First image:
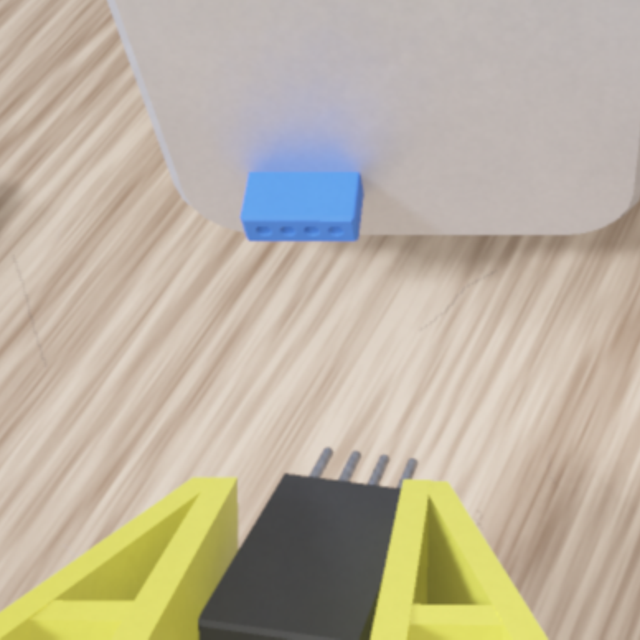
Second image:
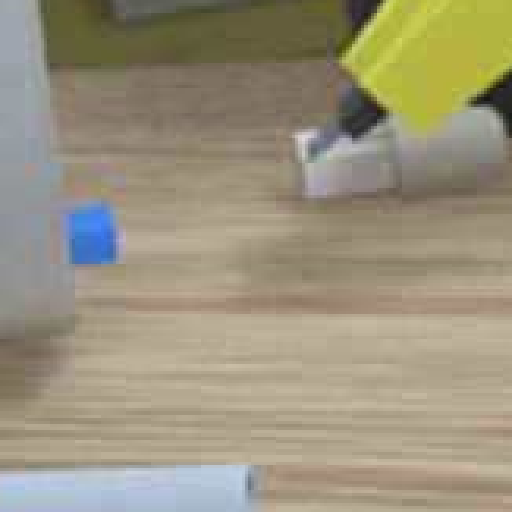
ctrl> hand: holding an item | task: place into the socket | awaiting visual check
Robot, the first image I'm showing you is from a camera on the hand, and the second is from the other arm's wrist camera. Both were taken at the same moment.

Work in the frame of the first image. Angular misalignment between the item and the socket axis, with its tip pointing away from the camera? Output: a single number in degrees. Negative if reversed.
+32.6

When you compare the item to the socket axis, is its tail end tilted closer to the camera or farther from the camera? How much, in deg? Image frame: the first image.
closer, 32.6 degrees

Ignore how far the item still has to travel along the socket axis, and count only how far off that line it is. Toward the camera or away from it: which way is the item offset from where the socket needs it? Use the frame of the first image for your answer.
Toward

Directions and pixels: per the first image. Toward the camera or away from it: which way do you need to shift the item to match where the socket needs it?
Away

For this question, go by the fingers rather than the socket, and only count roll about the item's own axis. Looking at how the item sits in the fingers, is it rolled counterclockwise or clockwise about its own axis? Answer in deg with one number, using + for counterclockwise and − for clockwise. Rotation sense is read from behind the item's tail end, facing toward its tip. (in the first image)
-2.5

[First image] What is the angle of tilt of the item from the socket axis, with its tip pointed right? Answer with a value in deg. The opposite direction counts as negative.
+13.0

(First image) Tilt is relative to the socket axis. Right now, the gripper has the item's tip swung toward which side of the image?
Right

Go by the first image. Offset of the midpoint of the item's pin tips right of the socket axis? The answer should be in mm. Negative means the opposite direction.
+9.3

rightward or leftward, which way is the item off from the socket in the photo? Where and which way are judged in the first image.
rightward

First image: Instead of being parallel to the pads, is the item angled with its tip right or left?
right
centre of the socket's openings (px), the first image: [299, 231]
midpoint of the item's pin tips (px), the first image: [370, 457]
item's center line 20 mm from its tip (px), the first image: [300, 601]
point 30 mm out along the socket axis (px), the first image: [257, 503]
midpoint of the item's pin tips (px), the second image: [307, 153]
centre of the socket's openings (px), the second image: [114, 232]
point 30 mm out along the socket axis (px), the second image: [340, 201]
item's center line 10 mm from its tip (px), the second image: [364, 107]
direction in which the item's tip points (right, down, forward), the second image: [-0.74, 0.63, 0.24]
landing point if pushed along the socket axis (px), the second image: [106, 180]
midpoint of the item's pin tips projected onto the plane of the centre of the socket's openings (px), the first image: [393, 206]

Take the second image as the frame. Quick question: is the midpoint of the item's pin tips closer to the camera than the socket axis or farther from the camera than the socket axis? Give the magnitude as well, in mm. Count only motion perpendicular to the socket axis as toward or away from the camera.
farther, 8.8 mm
